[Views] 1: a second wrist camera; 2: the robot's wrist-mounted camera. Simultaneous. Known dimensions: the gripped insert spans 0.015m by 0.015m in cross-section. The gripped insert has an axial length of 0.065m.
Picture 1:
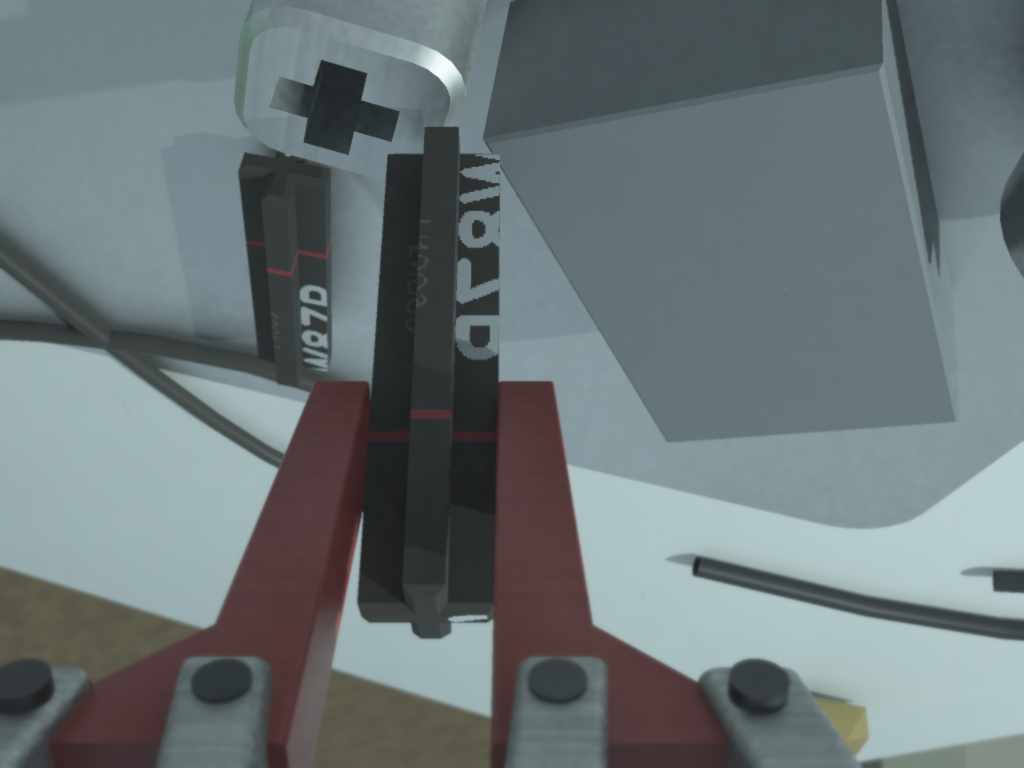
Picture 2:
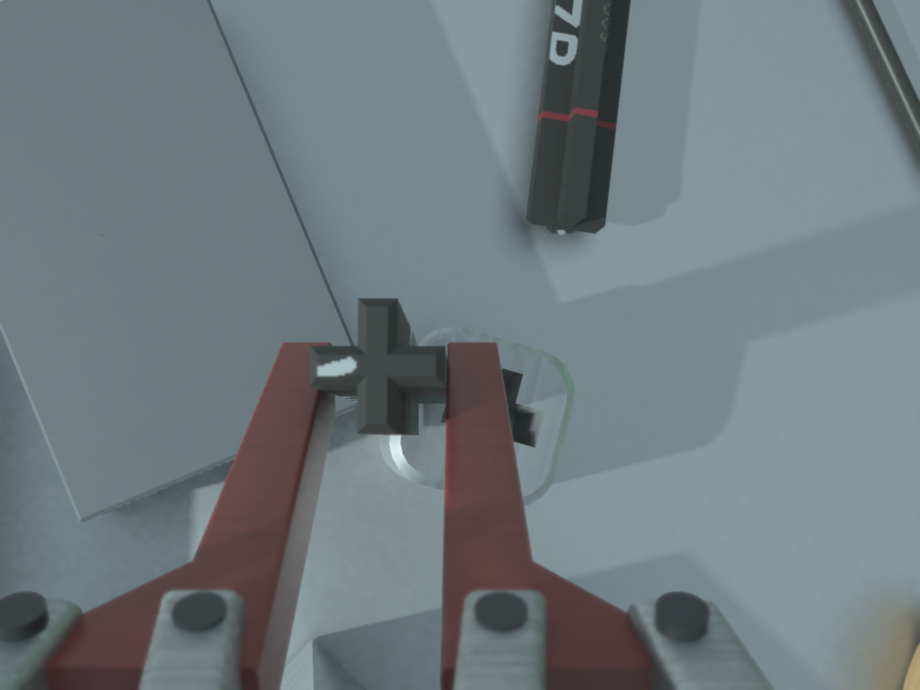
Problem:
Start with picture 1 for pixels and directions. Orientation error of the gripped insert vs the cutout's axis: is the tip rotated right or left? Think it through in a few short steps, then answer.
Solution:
Tip at (444, 159)
50 mm back along its center line: (432, 495)
If it were straight, that would be at (371, 491)
The difference has a component of 58.6 px right
At about 8.75 px/mm, that's 58.6 / 8.75 = 6.7 mm
Its back end leans asin(6.7 / 50) = 8° that way, so its tip points left
=> left
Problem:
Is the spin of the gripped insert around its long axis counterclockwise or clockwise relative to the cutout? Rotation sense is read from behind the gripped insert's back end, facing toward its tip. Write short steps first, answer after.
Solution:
Across its tip, its midline runs from (397, 159) to (492, 159)
Matched to the cutout, that would run from (397, 151) to (490, 167)
So it's rolled about 15° counterclockwise
=> counterclockwise
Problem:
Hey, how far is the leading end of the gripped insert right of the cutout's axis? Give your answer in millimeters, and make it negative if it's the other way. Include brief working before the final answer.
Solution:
Tip at (444, 159), cutout at (334, 109)
Gap along the axis ≈ 3.0 mm
Pushed straight in, it lands at (448, 142)
Its miss has a component of 119.0 px right
Scale that way ≈ 7.48 px/mm
Offset = 119.0 / 7.48 = 15.9 mm
=> +15.9
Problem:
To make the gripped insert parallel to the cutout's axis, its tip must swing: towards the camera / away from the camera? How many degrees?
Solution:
2° towards
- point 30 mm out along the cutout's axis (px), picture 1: (281, 291)
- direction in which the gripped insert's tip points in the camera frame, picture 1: [0.00, -0.86, 0.51]
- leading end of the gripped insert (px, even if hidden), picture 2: (405, 390)
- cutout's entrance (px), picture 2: (492, 416)
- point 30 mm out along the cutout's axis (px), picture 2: (527, 412)
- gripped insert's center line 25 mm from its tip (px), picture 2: (397, 383)
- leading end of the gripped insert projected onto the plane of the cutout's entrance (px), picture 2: (404, 391)
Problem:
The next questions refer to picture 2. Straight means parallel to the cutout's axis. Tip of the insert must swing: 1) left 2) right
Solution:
1
